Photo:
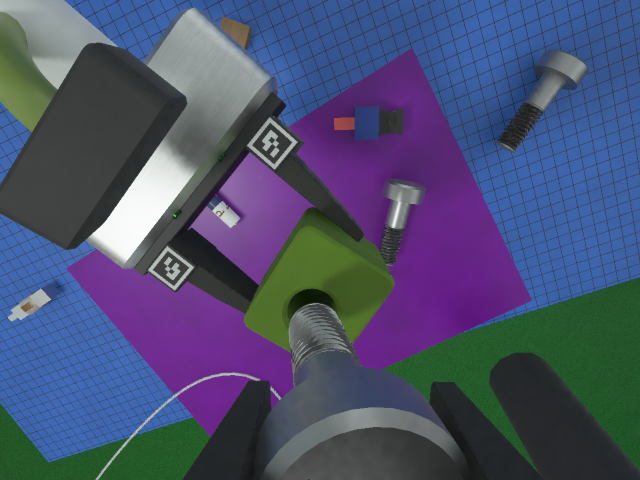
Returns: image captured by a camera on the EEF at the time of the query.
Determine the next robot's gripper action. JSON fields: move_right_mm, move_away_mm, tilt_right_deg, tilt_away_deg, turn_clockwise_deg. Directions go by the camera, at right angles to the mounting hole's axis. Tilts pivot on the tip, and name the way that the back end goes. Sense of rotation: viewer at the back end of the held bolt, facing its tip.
{"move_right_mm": -1.5, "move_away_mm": 2.5, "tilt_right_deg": -7, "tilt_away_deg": 5, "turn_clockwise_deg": 0}
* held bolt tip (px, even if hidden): (314, 327)
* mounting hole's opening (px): (311, 314)
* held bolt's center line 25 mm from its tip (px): (323, 359)
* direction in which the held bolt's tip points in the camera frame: [-0.12, -0.16, 0.98]
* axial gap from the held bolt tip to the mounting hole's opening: 16 mm
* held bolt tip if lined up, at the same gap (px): (310, 333)
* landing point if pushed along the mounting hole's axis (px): (315, 308)
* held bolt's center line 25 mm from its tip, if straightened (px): (312, 365)
